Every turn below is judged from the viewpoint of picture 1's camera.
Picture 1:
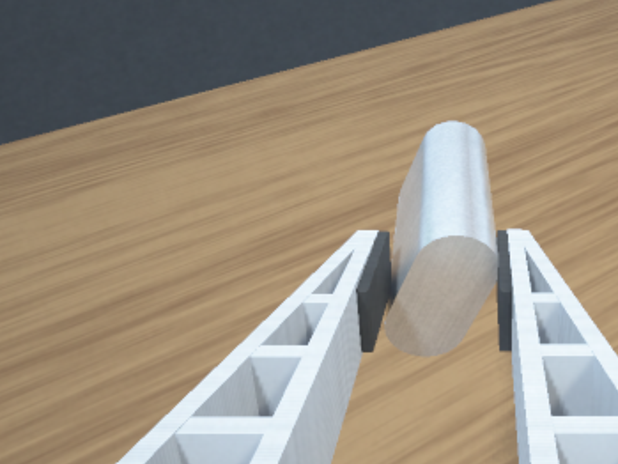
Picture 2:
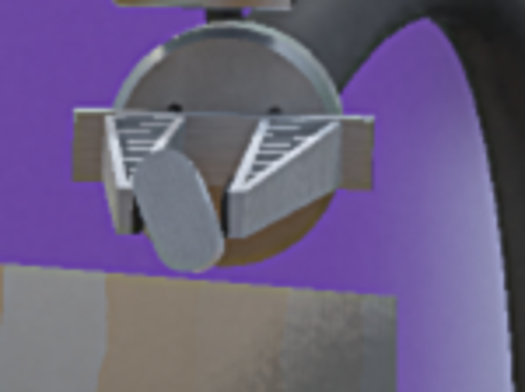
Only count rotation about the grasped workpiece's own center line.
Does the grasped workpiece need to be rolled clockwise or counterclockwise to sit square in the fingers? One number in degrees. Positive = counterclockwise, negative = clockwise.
24.6

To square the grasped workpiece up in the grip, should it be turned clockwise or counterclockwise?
counterclockwise
